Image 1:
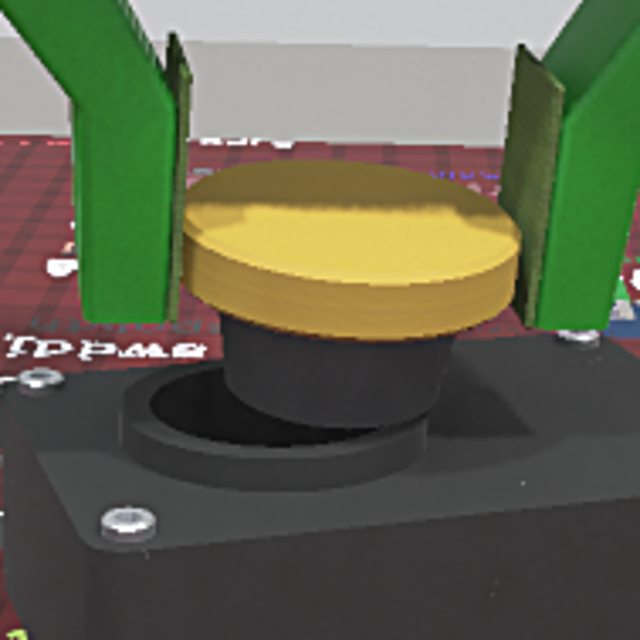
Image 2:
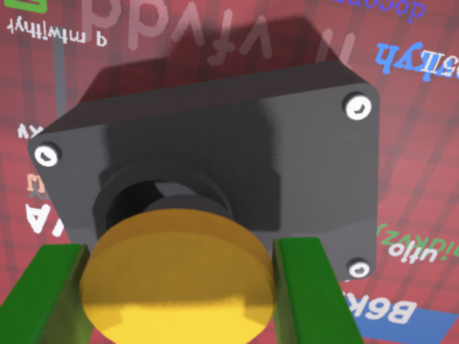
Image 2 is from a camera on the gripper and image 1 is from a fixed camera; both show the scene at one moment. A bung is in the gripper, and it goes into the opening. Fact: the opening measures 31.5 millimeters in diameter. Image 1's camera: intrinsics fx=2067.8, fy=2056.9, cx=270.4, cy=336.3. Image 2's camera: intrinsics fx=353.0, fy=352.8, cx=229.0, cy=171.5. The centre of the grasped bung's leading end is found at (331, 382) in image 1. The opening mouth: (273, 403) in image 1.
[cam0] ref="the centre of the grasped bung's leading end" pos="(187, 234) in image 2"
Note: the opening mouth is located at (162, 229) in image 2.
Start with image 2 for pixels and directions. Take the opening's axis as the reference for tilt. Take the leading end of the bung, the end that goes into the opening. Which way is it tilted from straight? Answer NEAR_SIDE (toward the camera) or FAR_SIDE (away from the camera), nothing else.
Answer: NEAR_SIDE

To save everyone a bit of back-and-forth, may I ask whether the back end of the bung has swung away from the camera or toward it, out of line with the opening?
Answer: Away

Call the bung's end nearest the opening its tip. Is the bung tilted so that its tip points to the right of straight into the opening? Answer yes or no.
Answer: no

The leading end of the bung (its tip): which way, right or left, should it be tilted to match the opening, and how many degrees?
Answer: Right, 4°

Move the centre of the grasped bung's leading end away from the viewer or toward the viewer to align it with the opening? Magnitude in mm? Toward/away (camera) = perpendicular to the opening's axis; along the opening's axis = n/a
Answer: Away, 2.5 mm

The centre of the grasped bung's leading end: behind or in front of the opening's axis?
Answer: In front
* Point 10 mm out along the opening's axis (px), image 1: (274, 328)
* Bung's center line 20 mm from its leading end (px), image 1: (345, 235)
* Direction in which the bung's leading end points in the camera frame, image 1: [-0.07, 0.92, 0.39]
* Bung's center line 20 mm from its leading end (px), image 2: (180, 295)
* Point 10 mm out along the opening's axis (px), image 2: (154, 253)
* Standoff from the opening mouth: 2.5 mm
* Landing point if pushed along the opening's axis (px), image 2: (188, 228)
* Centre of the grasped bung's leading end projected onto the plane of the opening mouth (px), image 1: (331, 400)

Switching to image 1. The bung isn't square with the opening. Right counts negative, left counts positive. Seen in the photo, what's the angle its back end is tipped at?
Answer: -4°

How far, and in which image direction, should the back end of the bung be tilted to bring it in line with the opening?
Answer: 4° to the left
